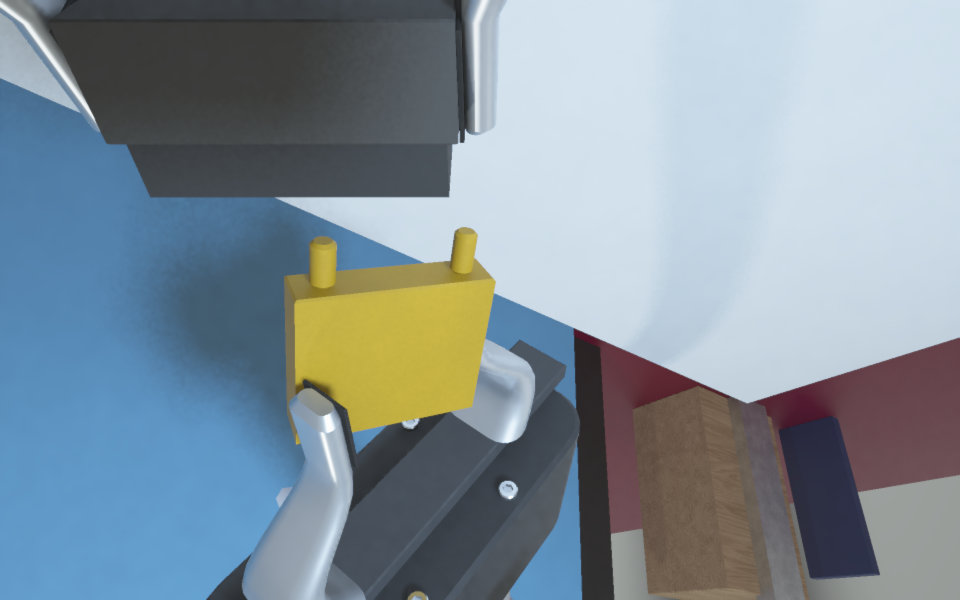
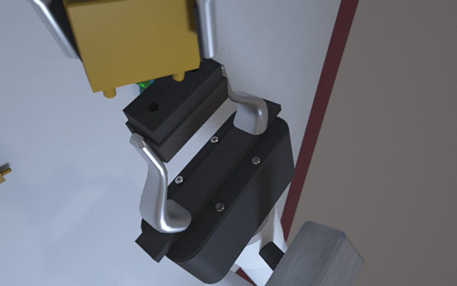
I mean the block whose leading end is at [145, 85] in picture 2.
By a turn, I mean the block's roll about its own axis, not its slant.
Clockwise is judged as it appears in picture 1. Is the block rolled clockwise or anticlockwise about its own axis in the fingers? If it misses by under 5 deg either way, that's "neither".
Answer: Clockwise
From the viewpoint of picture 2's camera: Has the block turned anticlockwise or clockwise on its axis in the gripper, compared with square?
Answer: Anticlockwise
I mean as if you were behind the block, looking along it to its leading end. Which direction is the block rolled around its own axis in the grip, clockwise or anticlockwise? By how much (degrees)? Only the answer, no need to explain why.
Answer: 28 deg anticlockwise
